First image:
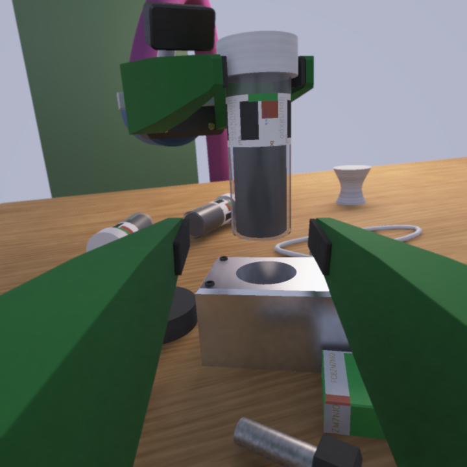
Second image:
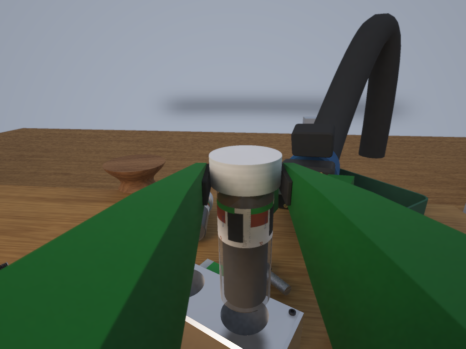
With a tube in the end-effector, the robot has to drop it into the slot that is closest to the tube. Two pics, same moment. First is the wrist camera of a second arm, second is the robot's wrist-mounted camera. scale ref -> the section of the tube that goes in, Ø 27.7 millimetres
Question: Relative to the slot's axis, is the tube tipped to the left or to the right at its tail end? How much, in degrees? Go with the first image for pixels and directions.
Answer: right, 1°
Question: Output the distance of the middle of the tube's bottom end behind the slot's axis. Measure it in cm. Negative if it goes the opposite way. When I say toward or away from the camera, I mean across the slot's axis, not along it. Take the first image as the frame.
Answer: 0.33
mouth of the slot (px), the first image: (266, 271)
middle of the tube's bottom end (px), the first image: (261, 233)
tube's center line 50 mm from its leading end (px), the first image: (258, 121)
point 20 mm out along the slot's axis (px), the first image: (264, 231)
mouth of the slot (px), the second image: (244, 313)
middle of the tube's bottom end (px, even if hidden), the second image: (245, 294)
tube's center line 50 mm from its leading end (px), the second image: (245, 214)
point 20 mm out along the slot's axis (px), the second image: (245, 287)
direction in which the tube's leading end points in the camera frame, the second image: [0.01, 0.94, 0.34]
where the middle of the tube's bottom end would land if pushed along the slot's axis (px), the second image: (244, 318)
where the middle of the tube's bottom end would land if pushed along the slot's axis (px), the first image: (262, 269)
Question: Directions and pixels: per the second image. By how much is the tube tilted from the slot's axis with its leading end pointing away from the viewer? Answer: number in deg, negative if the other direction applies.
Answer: 0
